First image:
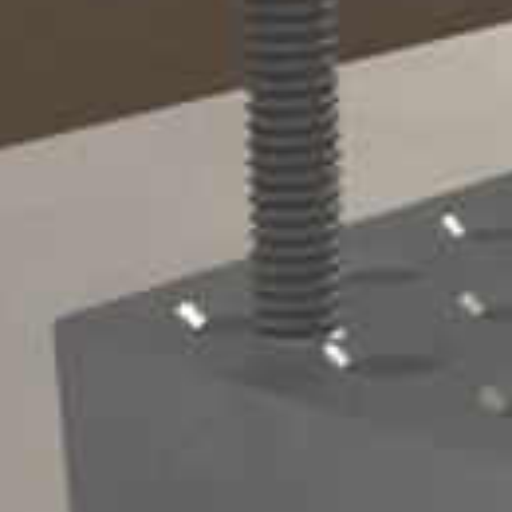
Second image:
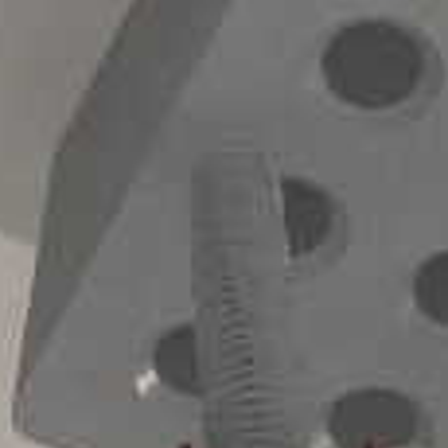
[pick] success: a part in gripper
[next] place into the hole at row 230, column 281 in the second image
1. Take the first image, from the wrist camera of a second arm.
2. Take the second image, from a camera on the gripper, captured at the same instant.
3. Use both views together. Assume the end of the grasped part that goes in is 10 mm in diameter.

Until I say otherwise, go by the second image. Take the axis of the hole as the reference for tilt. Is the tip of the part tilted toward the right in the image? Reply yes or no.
no
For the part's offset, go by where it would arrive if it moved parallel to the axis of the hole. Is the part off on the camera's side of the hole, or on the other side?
the camera's side
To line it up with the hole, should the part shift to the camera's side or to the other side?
the other side
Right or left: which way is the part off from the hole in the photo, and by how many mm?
Left, 5.4 mm
